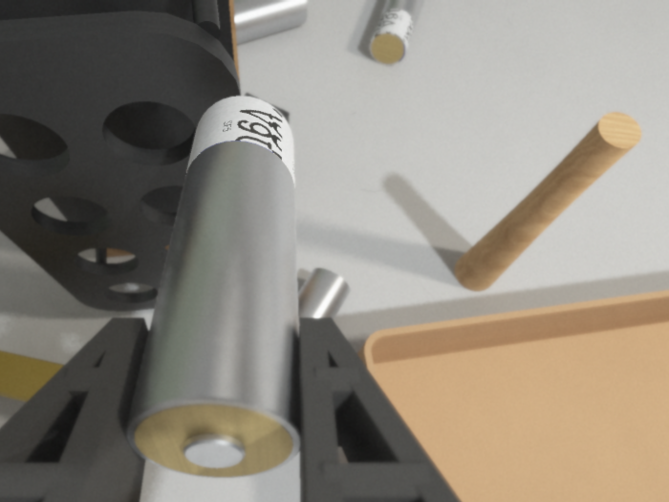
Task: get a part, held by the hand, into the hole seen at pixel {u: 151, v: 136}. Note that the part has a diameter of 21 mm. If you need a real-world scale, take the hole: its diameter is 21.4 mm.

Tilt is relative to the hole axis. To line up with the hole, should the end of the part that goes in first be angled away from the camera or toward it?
toward
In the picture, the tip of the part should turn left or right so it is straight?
left
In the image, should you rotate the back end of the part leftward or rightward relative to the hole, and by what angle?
Rightward, 9°
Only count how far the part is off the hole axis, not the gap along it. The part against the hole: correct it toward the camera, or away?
away
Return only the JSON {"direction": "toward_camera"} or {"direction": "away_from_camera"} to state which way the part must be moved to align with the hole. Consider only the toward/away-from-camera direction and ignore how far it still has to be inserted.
{"direction": "away_from_camera"}
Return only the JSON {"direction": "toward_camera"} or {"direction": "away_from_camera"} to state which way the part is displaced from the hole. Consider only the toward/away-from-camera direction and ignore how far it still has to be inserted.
{"direction": "toward_camera"}
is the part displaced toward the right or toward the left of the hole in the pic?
toward the right
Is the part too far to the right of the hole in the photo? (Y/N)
Y
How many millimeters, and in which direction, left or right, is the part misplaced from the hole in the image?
20 mm, right
